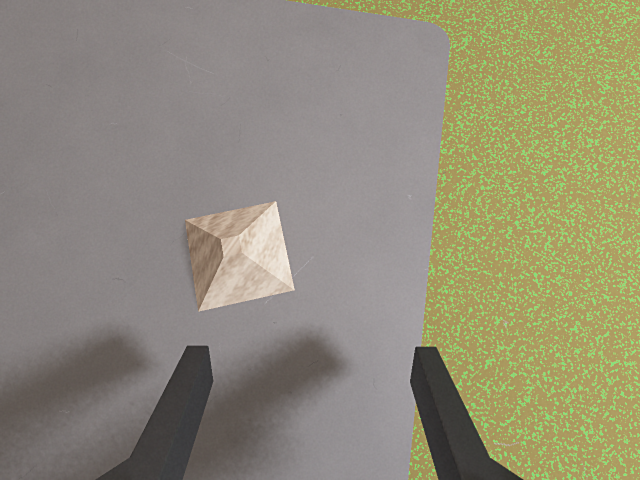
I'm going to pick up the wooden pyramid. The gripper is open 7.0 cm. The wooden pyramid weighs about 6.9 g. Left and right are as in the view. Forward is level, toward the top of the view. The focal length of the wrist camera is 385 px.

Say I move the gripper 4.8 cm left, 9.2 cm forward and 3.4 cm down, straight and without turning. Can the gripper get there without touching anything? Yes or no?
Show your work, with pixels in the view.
Path of the gripper's tip: [312, 364] to [215, 163]
Height above the table: 2.9 cm to -0.5 cm
After 7.6 cm, a finger hits the table at [331, 228].
Answer: No

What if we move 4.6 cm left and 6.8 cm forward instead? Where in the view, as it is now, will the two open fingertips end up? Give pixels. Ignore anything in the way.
[103, 180] and [284, 182]

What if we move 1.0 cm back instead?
[209, 395] and [414, 396]
